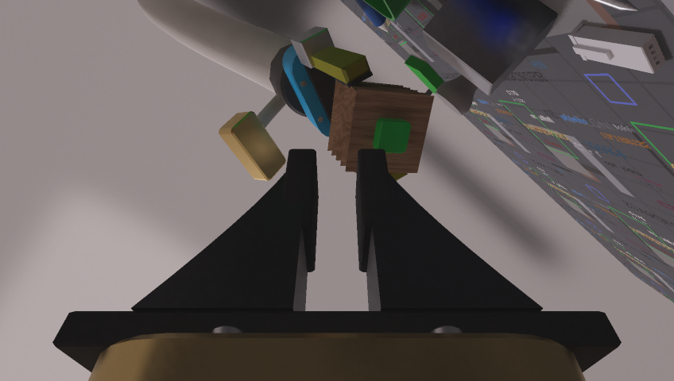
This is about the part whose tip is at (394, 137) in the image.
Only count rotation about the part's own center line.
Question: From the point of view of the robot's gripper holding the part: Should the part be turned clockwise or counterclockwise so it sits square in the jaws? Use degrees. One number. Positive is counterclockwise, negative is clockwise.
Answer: -32

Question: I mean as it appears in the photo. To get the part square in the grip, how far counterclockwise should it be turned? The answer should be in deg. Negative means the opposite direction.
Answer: +32

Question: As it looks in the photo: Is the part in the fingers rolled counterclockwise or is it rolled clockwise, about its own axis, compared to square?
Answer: clockwise

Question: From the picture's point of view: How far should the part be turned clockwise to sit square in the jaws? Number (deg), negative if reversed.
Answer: -32
